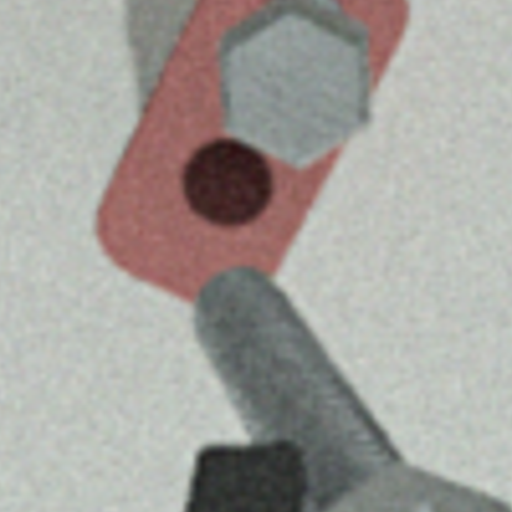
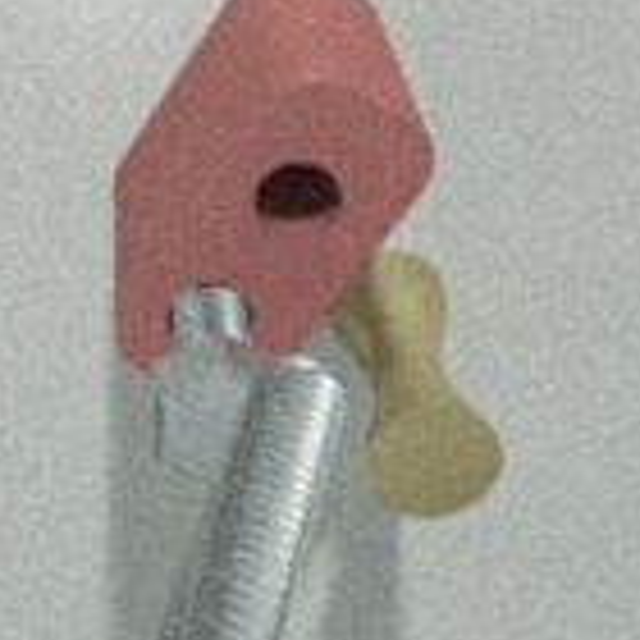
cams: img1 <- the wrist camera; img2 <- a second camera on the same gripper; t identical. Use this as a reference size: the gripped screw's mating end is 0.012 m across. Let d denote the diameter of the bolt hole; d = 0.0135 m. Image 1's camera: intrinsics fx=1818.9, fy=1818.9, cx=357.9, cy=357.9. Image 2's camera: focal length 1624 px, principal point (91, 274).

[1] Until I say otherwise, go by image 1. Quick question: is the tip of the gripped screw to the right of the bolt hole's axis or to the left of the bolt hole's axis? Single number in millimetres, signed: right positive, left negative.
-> +5
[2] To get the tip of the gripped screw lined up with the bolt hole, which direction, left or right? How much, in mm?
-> left, 5 mm
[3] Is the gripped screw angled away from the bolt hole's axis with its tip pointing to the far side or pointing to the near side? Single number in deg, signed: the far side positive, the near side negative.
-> +5.0
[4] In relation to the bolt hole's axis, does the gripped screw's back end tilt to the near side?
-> yes
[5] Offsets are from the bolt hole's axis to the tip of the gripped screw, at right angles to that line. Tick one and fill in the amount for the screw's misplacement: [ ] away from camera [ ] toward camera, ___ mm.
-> Toward camera, 1 mm
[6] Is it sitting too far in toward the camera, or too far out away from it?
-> Too far in toward the camera
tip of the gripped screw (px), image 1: (238, 312)
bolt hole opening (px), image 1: (227, 183)
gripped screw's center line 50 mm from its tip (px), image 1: (347, 487)
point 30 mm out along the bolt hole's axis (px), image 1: (209, 250)
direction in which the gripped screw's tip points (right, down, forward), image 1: [-0.26, -0.35, 0.90]
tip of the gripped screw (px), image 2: (298, 395)
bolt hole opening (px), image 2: (297, 201)
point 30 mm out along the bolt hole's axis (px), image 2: (320, 303)
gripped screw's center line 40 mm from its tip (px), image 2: (229, 608)
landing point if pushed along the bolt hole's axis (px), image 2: (261, 200)
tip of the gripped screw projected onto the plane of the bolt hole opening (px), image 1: (264, 183)
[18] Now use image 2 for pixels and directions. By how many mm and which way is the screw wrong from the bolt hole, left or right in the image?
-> 5 mm left
